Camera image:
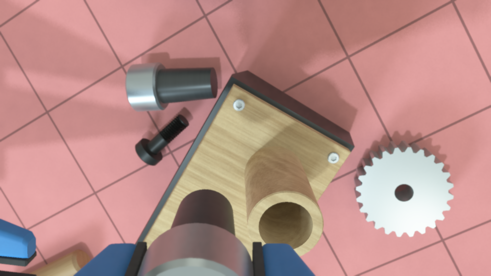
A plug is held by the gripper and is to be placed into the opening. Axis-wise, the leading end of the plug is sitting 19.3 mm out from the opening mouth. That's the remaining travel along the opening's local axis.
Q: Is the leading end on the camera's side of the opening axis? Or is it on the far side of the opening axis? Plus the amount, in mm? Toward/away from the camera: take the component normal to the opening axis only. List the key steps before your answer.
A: Leading end at x=205, y=214, opening at x=285, y=226
Gap along the axis ≈ 19.3 mm
Pushed straight in, it lands at x=209, y=186
Its miss has a component of 45.2 px towards the camera
Scale that way ≈ 2.86 px/mm
Offset = 45.2 / 2.86 = 15.8 mm
Final answer: 15.8 mm to the camera's side

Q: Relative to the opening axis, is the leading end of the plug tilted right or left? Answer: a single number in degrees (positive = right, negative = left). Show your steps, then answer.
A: Leading end at x=205, y=214
20 mm back along its center line: x=200, y=254
If it were straight, that would be at x=200, y=254
The difference has a component of 0.0 px right
At about 4.38 px/mm, that's 0.0 / 4.38 = 0.0 mm
Its tail end leans asin(0.0 / 20) = 0° that way
Final answer: 0

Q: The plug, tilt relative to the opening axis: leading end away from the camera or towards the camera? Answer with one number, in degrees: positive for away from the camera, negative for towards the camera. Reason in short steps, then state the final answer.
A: If it were straight, the plug would be seen about 27° from end-on
It's seen about 27° from end-on
Its tail end leans 27 - 27 = 0°
Final answer: 0

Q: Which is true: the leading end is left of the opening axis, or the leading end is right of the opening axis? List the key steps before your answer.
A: Leading end at x=205, y=214, opening at x=285, y=226
Gap along the axis ≈ 19.3 mm
Pushed straight in, it lands at x=209, y=186
Its miss has a component of 73.6 px left
Scale that way ≈ 3.15 px/mm
Offset = 73.6 / 3.15 = 23.4 mm
Final answer: left
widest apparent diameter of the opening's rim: 54 px
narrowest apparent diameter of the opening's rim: 48 px
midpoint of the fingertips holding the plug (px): x=200, y=253
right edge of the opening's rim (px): x=312, y=224
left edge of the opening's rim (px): x=258, y=228
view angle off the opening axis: 29°
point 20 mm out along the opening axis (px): x=293, y=261
